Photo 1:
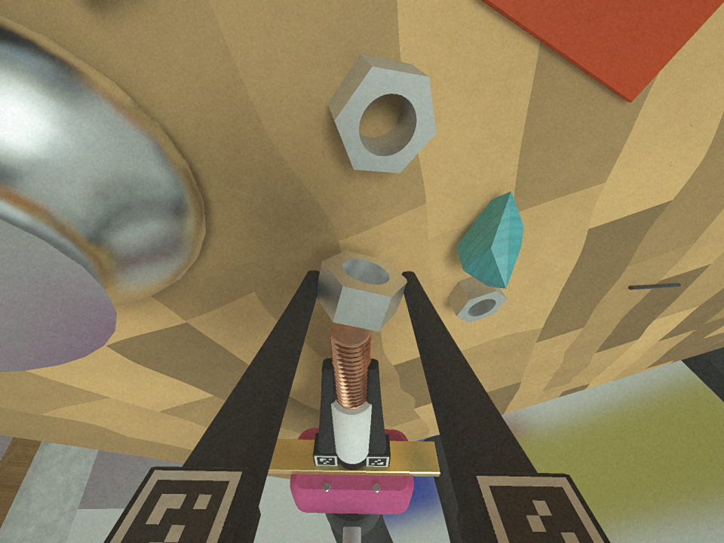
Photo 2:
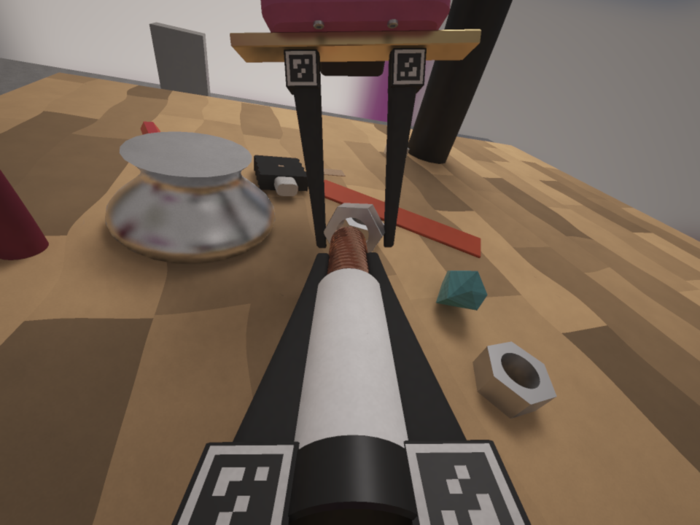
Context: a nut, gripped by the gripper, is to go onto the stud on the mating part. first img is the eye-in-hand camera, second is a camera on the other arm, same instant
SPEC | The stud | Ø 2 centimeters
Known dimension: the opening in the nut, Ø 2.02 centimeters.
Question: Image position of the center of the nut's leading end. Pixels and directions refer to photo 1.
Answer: x=356, y=304
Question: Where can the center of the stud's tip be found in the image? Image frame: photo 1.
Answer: x=350, y=329
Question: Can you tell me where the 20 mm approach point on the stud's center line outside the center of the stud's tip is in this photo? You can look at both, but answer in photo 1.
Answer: x=350, y=296
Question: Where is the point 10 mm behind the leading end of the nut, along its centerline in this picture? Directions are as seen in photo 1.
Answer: x=361, y=285
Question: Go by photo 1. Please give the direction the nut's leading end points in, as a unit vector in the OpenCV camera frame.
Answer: [-0.25, 0.86, 0.45]
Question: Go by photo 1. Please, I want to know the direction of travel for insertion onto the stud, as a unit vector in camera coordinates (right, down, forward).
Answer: [0.00, 0.82, 0.58]
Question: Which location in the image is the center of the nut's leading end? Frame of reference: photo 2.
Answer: x=352, y=234
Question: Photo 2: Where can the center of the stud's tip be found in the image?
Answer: x=348, y=242
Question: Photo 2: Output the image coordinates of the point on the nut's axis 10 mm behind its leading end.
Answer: x=355, y=230
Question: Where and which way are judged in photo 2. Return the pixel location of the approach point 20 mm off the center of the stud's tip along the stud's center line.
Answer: x=347, y=229
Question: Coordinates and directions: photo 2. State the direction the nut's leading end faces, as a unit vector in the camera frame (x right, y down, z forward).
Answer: [-0.25, 0.33, -0.91]
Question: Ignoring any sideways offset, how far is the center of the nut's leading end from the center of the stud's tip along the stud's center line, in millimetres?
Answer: 14.6 mm
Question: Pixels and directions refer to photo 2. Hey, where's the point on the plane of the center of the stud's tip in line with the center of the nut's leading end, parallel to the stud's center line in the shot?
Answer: x=352, y=244
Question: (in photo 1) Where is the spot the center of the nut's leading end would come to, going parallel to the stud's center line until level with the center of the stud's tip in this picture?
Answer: x=356, y=327
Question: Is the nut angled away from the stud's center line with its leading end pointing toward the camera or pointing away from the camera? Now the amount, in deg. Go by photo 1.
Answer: 7° toward
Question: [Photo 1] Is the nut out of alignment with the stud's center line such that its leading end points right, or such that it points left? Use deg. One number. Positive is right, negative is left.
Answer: -15
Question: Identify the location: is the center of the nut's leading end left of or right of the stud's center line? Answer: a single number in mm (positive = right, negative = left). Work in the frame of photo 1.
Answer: 2.5
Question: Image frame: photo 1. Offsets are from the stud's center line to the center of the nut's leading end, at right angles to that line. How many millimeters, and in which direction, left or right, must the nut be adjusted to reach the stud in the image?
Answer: 2.5 mm, left
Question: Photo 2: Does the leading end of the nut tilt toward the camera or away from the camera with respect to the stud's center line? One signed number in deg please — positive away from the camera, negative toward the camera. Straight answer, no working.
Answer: -8
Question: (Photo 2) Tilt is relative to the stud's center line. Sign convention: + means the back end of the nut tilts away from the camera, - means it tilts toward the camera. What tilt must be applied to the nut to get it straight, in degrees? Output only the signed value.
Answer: -8
